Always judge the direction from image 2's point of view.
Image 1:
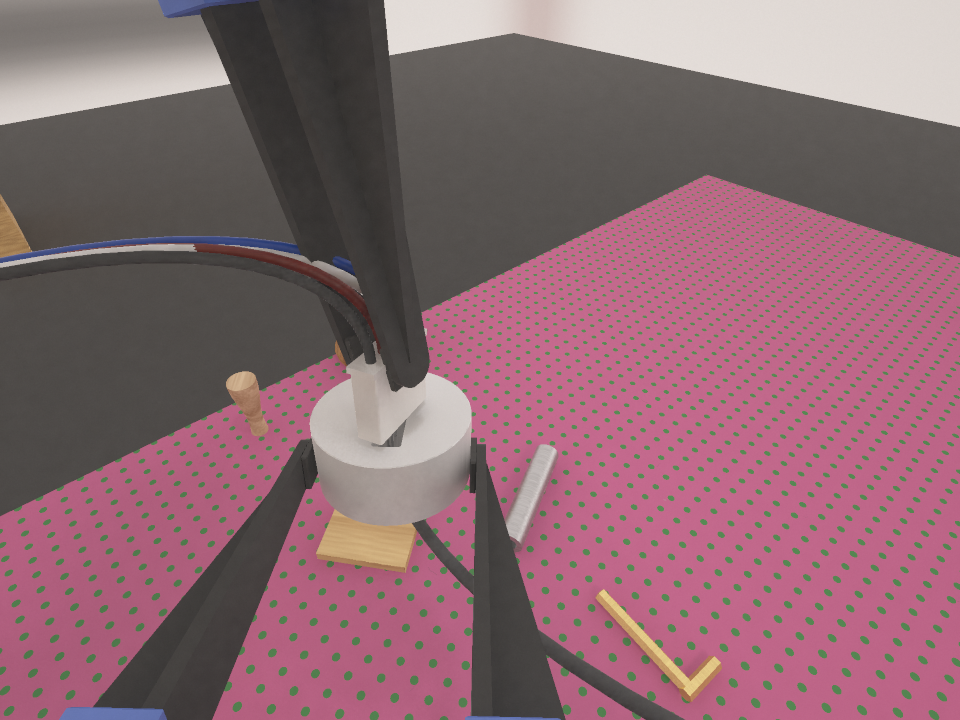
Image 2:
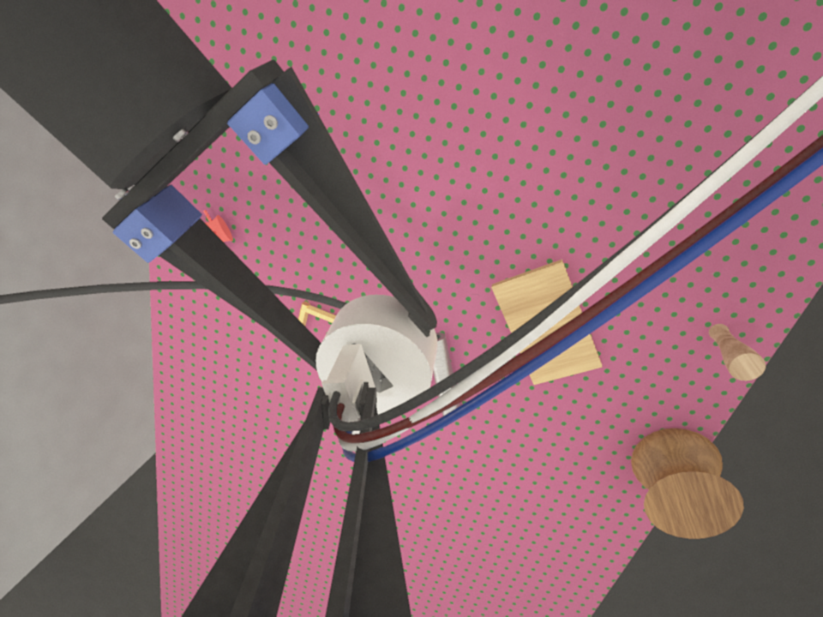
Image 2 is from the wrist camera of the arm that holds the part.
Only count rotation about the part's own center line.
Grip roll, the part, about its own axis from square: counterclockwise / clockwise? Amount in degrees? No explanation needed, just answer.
12 deg counterclockwise
